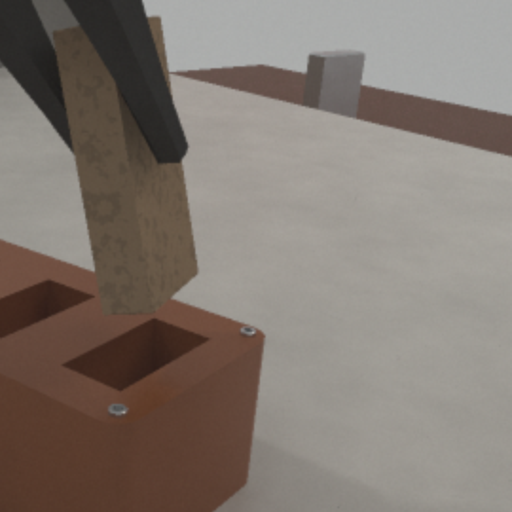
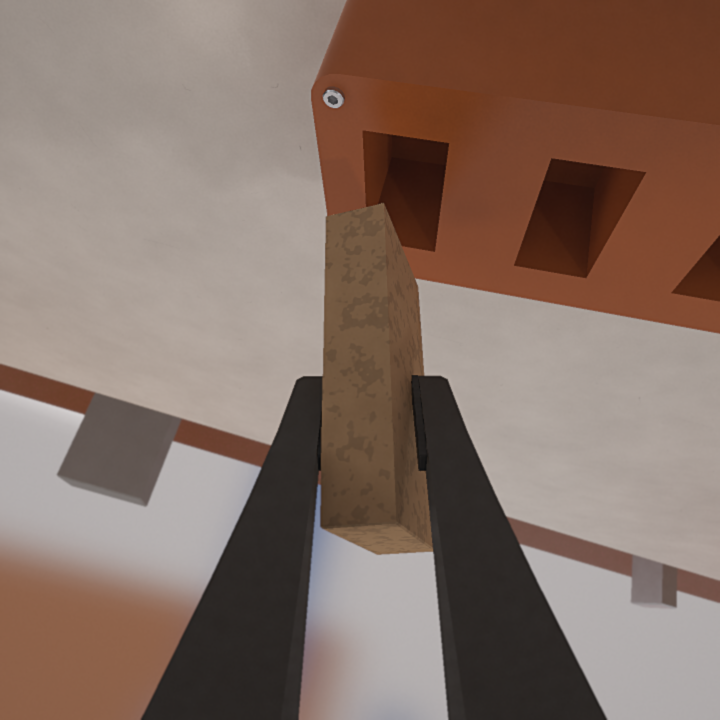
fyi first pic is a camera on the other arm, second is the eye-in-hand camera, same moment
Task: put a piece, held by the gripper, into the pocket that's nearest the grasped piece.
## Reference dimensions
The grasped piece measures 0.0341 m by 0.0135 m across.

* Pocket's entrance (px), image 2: (402, 198)
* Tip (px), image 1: (153, 293)
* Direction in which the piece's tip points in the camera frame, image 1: [0.17, 0.95, 0.25]
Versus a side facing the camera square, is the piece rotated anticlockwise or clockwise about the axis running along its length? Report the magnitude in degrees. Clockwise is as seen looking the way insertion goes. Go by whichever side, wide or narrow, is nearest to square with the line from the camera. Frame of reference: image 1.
Clockwise, 24°
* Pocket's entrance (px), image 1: (138, 351)
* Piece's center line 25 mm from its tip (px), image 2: (378, 343)
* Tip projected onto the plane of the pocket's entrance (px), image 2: (391, 198)
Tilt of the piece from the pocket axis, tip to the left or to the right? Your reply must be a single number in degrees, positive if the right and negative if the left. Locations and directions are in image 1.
+12
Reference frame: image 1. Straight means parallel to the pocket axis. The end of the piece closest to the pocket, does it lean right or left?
It leans right.
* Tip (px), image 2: (376, 253)
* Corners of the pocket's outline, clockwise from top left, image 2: (362, 130), (449, 143), (435, 252), (367, 240)
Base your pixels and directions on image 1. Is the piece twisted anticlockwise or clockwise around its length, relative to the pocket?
Anticlockwise
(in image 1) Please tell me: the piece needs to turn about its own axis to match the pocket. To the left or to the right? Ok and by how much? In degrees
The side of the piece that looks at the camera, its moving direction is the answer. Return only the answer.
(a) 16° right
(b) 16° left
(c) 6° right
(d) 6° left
b
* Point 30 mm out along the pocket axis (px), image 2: (376, 295)
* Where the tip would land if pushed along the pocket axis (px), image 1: (149, 353)
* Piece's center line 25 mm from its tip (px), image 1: (138, 199)
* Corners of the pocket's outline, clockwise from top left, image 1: (60, 365), (154, 317), (211, 338), (120, 391)
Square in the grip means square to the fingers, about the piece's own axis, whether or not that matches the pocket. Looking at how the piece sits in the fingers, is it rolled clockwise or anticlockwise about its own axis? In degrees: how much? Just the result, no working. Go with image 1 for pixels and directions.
Anticlockwise, 17°
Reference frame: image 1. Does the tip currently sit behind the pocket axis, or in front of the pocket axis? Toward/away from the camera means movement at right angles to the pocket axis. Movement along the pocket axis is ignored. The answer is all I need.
In front
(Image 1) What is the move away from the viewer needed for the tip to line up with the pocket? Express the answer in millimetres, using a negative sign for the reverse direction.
+1
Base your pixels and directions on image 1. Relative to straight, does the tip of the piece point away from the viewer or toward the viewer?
toward
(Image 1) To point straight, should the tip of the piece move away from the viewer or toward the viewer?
away
